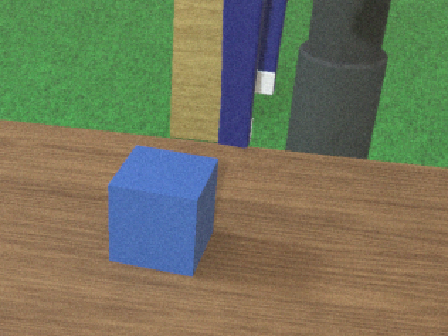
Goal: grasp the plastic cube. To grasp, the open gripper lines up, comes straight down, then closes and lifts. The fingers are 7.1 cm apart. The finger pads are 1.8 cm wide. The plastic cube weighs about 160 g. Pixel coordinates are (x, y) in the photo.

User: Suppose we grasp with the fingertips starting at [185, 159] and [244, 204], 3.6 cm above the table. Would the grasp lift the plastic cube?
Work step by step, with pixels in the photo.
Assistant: Way in: clear.
The fingers overlap it by 2.0 cm from their tips.
They meet a corner or a slope.
That's too steep for friction to hold.
Answer: No.
